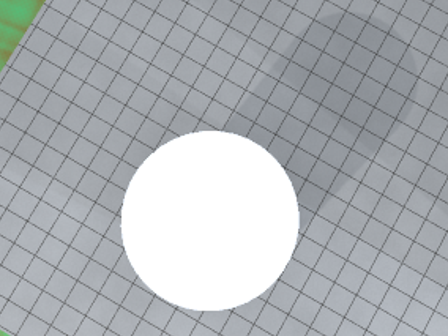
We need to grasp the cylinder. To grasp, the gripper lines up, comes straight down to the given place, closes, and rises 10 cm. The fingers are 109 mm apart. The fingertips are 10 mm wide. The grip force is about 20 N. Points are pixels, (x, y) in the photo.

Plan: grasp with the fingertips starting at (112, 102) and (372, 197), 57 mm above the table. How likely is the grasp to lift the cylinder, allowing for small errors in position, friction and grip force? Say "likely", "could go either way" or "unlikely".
unlikely
